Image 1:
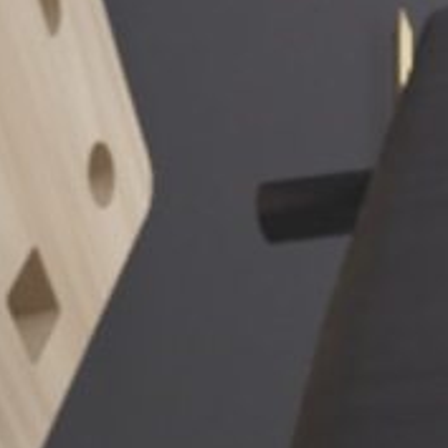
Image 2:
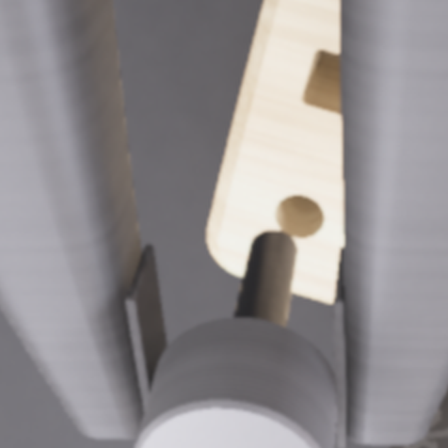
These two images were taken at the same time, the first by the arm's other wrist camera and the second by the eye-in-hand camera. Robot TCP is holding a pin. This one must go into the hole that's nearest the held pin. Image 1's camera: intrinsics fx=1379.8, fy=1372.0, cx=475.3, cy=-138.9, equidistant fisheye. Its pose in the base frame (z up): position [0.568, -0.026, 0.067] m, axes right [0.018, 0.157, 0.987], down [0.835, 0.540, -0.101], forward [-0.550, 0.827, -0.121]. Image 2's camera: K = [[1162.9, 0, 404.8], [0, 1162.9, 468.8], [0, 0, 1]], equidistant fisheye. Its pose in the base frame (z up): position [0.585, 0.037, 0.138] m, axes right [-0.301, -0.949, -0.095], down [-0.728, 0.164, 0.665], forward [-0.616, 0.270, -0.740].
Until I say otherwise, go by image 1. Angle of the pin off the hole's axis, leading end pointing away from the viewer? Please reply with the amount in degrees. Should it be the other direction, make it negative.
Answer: 2

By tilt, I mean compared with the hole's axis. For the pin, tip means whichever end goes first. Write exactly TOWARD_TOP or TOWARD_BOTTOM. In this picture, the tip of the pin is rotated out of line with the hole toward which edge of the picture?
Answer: TOWARD_BOTTOM

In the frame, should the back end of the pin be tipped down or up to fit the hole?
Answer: down

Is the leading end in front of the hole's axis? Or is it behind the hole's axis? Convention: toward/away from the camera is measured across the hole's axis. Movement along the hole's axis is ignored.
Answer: in front
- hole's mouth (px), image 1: (101, 175)
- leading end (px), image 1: (267, 213)
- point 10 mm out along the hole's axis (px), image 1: (206, 170)
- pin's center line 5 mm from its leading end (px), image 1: (323, 206)
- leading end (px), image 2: (273, 250)
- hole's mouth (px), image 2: (299, 216)
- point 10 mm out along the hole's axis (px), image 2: (284, 259)
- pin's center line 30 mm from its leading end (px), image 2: (237, 439)
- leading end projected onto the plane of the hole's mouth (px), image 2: (299, 179)
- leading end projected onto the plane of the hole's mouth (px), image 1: (88, 219)
